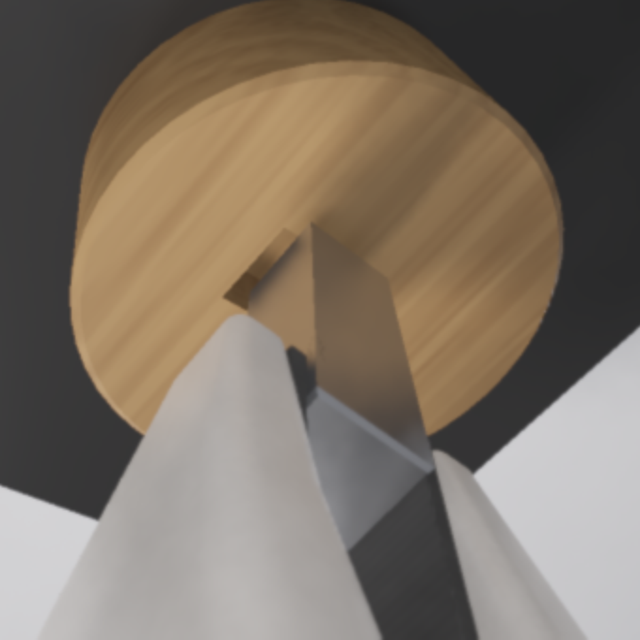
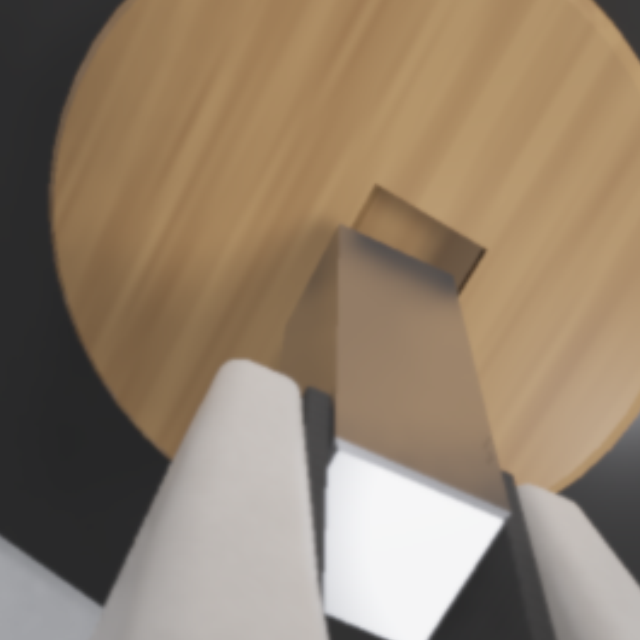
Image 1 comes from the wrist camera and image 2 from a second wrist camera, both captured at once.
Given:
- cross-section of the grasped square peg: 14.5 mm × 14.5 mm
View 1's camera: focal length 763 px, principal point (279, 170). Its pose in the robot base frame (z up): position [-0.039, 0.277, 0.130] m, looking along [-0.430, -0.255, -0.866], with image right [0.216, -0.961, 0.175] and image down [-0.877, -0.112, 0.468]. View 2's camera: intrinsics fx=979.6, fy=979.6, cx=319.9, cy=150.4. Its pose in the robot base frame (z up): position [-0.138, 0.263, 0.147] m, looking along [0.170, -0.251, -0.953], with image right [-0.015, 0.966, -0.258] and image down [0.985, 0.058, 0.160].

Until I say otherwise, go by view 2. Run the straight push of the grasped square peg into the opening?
Not yet. Tilt the grasped square peg's tail end 13.3° to the left and 8.1° toward the top of the picture, pivoting on its tip. Move the grasped square peg 3 mm to the right and 3 mm toward the top of the picture. Then guide it straight in.
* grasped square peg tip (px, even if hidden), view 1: (318, 283)
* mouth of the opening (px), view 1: (290, 285)
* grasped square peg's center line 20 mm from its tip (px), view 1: (322, 354)
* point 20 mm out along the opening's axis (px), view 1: (318, 376)
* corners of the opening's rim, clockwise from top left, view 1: (284, 227), (357, 272), (295, 337), (221, 297)
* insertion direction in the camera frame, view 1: [-0.18, -0.47, 0.87]
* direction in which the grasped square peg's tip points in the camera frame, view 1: [0.03, -0.30, 0.95]
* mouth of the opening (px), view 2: (400, 269)
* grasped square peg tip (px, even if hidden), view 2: (367, 298)
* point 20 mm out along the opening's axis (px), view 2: (363, 324)
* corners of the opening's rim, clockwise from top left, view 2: (375, 183), (487, 249), (424, 353), (316, 287)
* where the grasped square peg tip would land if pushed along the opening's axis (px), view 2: (373, 290)
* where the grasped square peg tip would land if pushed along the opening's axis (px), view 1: (313, 270)
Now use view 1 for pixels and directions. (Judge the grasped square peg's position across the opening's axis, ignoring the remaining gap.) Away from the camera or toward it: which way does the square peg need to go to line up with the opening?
away
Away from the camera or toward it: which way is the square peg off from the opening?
toward
